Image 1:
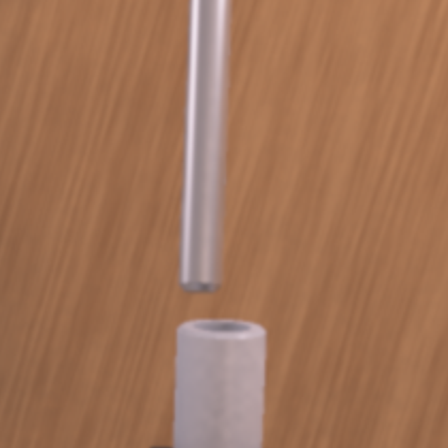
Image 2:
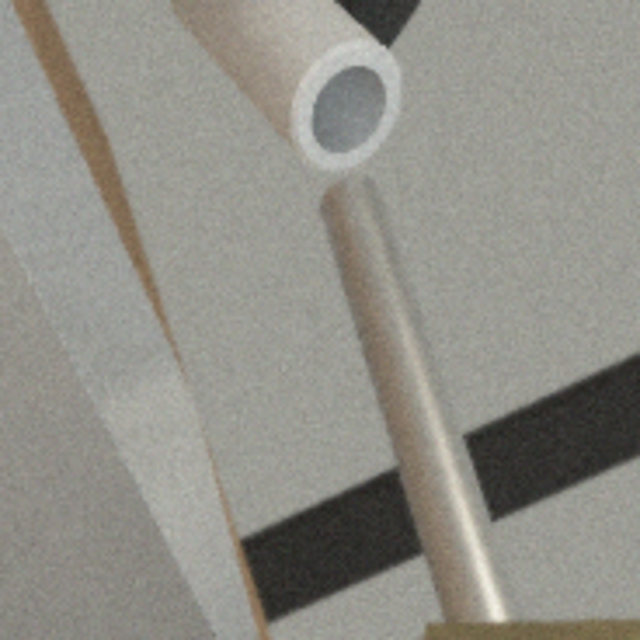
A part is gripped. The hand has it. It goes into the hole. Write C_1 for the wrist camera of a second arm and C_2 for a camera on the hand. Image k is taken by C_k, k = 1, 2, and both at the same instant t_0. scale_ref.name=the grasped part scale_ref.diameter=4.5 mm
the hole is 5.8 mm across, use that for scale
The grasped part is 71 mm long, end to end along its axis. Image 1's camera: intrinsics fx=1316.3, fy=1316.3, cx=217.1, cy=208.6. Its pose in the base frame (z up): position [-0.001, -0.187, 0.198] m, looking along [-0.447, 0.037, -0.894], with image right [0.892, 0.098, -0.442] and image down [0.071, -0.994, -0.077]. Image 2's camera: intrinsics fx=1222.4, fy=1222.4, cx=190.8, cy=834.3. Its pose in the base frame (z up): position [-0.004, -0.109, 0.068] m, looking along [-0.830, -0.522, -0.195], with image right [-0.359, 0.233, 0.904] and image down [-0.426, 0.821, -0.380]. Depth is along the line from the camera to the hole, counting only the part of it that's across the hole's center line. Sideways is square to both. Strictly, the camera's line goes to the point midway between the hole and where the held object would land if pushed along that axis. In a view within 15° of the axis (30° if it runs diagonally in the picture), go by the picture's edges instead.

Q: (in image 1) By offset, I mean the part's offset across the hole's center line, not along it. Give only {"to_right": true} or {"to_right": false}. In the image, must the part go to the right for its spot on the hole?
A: {"to_right": true}
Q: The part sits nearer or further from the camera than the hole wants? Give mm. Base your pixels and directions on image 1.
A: Further, 4.0 mm.
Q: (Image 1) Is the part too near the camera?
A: No
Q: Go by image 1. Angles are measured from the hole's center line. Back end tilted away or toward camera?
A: away
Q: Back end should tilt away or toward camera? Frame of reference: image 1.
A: toward
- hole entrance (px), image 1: (221, 326)
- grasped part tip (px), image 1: (199, 291)
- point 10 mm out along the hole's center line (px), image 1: (225, 226)
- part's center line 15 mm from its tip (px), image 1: (205, 148)
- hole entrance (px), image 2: (348, 110)
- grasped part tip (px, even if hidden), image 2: (348, 196)
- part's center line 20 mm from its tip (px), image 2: (415, 407)
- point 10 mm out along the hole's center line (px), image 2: (412, 176)
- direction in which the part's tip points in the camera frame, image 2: [-0.17, -0.90, 0.39]
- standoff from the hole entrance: 2.8 mm
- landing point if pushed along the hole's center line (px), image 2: (332, 178)
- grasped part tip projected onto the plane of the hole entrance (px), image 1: (198, 318)
